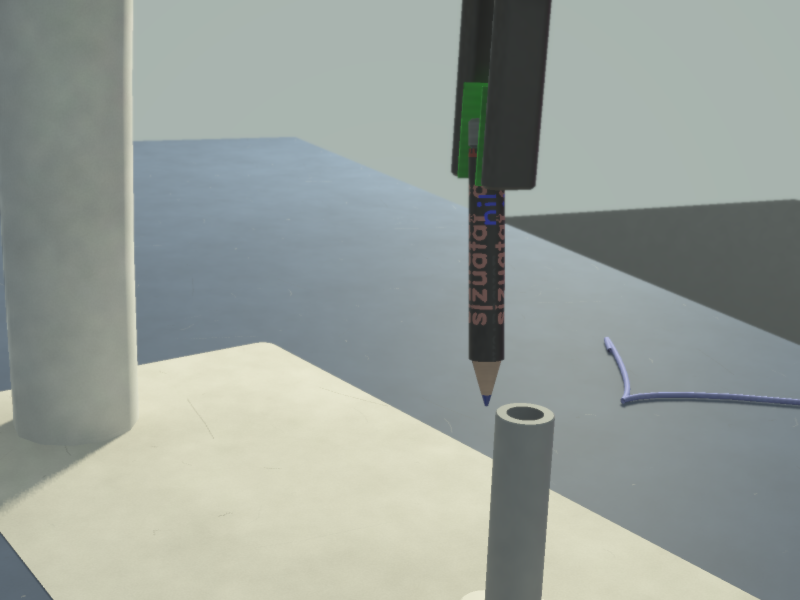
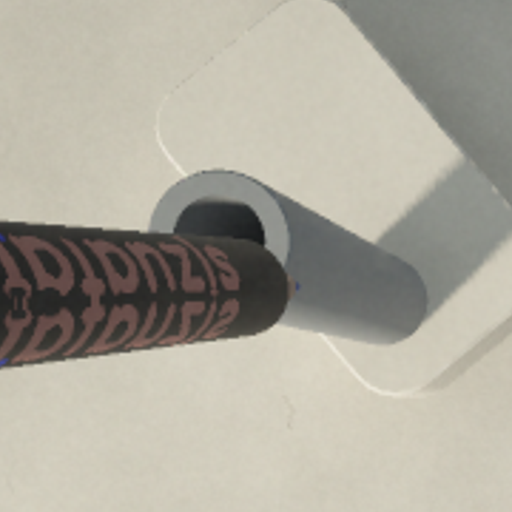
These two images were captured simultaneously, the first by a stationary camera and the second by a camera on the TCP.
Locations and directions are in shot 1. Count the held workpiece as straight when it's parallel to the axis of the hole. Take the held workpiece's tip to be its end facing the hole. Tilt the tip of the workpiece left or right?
Left

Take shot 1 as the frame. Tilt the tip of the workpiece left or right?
Left

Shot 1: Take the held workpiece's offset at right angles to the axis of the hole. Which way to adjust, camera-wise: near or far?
Far.

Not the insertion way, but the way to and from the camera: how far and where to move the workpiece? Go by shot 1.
2 mm farther from the camera
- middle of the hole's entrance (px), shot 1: [525, 413]
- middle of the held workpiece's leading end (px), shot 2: [295, 286]

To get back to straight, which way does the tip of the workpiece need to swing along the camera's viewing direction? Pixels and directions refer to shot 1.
Away from the camera

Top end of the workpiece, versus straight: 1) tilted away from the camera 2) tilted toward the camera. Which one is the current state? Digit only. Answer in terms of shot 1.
1
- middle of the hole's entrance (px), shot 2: [219, 239]
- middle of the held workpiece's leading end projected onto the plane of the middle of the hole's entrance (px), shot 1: [486, 413]
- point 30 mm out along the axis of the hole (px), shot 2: [86, 190]
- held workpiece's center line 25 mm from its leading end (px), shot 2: [197, 289]
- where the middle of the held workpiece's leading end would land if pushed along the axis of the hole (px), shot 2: [303, 288]
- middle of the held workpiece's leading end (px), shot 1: [486, 405]
